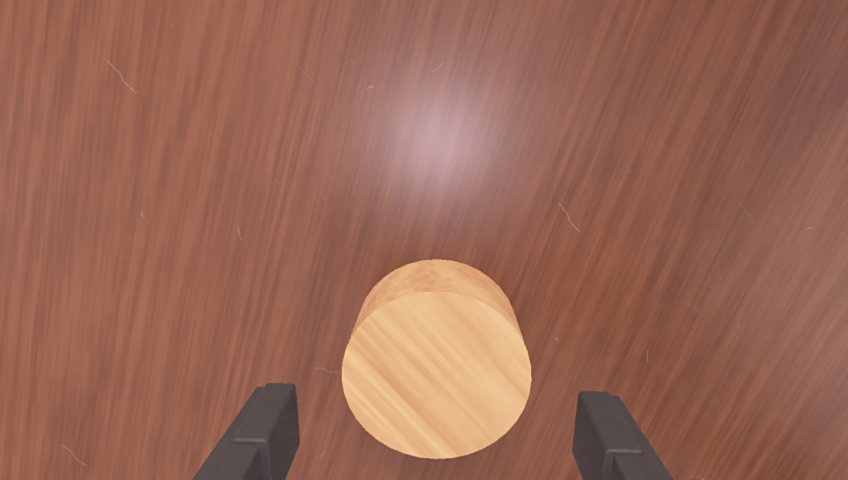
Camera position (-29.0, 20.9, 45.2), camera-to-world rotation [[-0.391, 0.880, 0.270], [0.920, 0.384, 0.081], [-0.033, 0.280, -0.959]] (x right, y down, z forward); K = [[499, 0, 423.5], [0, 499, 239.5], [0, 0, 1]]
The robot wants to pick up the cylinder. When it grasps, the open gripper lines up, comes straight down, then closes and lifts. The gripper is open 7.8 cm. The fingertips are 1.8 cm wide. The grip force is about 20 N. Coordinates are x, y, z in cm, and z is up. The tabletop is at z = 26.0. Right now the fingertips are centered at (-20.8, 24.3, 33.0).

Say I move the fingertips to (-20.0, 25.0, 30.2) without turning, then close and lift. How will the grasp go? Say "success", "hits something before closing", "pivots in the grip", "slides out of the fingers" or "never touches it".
never touches it
